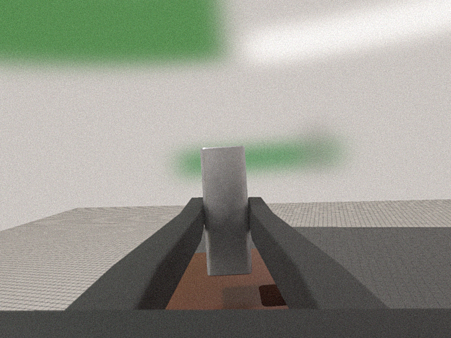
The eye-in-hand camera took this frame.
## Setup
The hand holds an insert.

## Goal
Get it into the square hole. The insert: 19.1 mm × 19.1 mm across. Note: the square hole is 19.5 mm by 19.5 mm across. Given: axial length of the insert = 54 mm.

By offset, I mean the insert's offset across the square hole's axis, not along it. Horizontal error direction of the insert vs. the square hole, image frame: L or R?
L
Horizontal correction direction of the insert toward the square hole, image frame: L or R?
R
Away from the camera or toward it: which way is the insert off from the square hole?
away
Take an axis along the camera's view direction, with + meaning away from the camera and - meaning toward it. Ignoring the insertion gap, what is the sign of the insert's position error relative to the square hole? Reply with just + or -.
+
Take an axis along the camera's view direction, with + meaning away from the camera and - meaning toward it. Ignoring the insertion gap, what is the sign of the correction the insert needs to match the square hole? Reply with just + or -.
-
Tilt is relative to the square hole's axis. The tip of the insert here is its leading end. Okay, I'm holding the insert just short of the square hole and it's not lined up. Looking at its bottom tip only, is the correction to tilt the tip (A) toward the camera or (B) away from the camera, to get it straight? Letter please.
B
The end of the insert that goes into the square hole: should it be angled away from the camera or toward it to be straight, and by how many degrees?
Away from the camera, 6°
